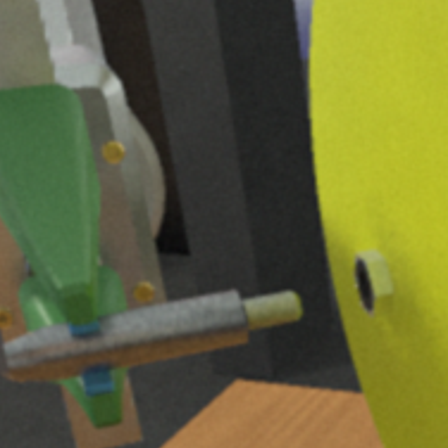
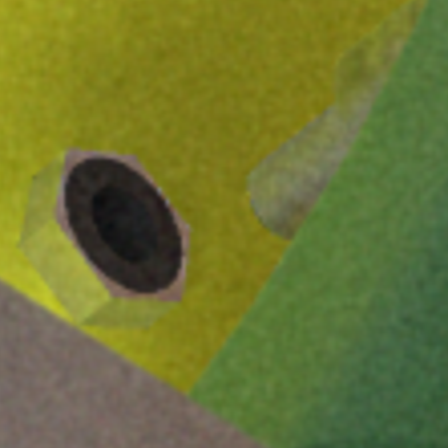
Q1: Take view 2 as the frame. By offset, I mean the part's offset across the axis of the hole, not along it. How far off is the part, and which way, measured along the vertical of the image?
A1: 5.1 mm toward the bottom
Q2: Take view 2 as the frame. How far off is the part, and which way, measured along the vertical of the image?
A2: 5.1 mm toward the bottom
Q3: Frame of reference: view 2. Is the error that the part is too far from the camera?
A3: No
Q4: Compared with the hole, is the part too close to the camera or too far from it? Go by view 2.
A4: Too close
